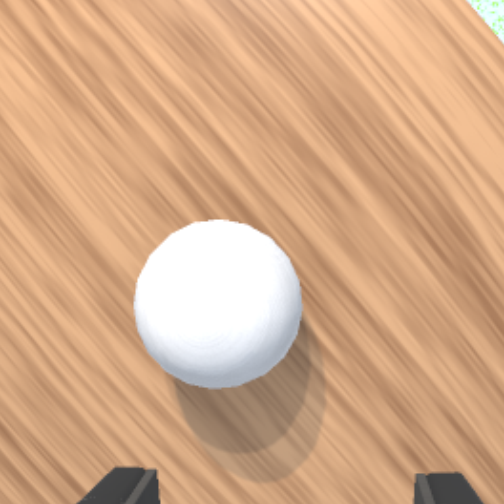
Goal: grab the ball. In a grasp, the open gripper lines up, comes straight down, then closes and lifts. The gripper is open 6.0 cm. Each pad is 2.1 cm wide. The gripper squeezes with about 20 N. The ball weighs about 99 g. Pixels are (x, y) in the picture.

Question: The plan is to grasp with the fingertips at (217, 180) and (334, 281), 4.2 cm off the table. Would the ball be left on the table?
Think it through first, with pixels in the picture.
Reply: Way in: clear.
The fingers overlap it by 1.1 cm from their tips.
They meet a corner or a slope.
That's too steep for friction to hold.
Answer: Yes
